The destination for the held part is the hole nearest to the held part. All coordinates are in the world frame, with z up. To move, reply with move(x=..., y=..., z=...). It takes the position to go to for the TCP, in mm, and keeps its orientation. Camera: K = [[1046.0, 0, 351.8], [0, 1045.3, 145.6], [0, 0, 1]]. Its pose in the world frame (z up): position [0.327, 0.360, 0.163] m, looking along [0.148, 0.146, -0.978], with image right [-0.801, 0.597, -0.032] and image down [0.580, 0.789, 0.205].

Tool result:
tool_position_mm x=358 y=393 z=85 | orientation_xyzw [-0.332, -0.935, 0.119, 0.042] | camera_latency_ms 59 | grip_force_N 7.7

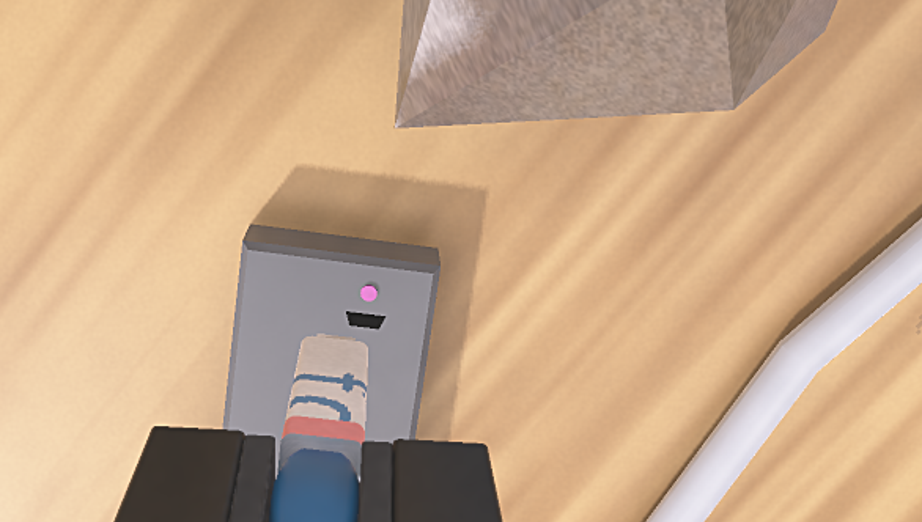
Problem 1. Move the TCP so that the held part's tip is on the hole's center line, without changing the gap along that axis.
move(x=357, y=397, z=85)
